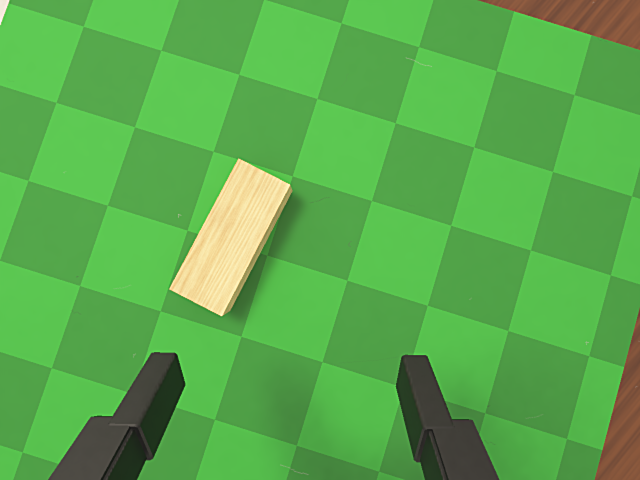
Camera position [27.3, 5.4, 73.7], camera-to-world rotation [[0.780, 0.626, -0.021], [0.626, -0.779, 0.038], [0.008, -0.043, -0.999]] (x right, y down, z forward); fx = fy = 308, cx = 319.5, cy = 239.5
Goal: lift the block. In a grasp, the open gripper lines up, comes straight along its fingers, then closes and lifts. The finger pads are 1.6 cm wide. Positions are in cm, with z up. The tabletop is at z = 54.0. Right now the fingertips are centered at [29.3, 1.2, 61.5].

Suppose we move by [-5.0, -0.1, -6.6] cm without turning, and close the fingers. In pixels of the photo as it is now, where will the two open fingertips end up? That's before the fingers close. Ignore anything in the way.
[165, 277] and [304, 279]

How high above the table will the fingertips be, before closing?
0.9 cm

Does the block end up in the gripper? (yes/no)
yes

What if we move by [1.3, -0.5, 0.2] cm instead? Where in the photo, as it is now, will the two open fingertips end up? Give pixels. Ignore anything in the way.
[197, 402] and [418, 404]

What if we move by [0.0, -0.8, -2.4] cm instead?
[193, 363] and [374, 365]

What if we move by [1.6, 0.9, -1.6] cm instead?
[239, 362] and [430, 364]

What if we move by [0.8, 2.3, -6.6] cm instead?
[265, 306] and [404, 307]
